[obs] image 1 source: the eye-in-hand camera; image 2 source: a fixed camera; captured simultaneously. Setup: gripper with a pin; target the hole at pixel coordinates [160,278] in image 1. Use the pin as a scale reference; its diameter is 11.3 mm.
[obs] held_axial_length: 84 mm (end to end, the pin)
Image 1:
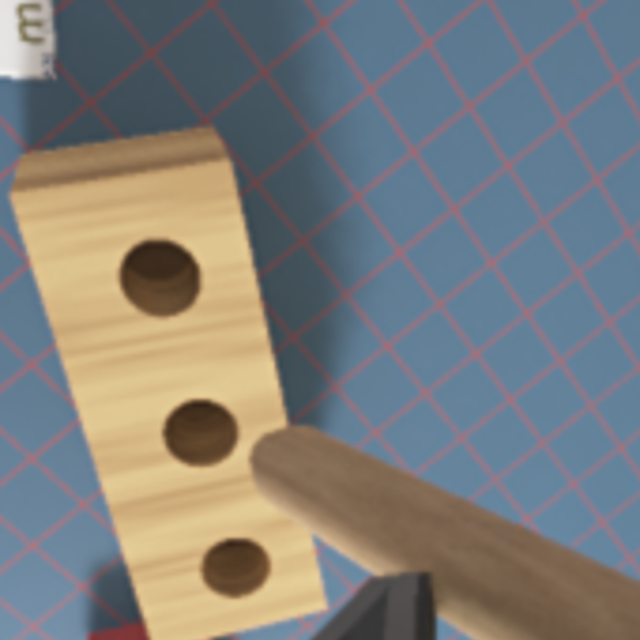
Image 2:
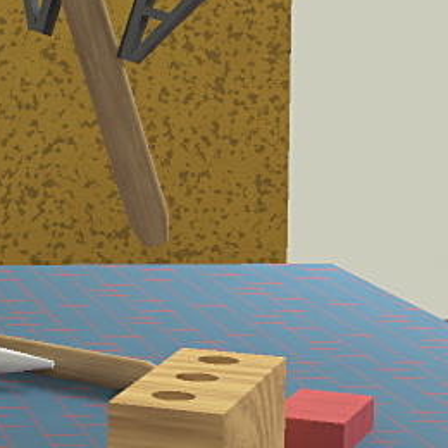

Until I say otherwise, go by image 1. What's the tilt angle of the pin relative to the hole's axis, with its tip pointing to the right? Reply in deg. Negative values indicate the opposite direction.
-16
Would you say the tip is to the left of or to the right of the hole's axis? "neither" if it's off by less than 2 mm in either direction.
right
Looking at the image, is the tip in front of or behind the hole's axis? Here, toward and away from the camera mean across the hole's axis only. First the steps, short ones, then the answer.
Image 1: tip at (276, 457), hole at (160, 278)
Image 2: tip at (156, 243), hole at (173, 395)
Let g be the gap along the axis, d the offset away from image 1's camera, and s the offset to the right in image 1
s ≈ 9.4 mm
In image 1 it looks 23.9 mm out along the axis: 0.26 g + 0.96 d - 0.09 s = 23.9
In image 2 it looks 41.5 mm out along the axis: 0.98 g + 0.21 d + 0.05 s = 41.5
Solving: g = 38.6 mm, d = 15.3 mm
So: behind
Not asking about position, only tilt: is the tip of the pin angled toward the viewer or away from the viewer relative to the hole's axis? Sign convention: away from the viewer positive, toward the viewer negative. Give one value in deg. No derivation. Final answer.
8
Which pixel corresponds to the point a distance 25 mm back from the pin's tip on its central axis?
(356, 502)
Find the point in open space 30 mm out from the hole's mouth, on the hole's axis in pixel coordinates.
(170, 340)
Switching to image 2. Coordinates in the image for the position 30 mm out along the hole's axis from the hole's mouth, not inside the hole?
(175, 285)
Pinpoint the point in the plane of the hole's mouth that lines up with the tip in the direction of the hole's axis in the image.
(154, 381)
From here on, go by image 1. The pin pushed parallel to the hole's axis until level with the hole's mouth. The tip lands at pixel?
(245, 361)
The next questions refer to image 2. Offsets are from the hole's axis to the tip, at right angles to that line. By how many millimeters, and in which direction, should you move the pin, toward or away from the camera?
17.1 mm toward the camera
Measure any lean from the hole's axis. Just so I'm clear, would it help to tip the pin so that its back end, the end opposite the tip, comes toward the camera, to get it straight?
No
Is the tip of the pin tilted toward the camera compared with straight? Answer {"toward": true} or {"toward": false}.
{"toward": false}
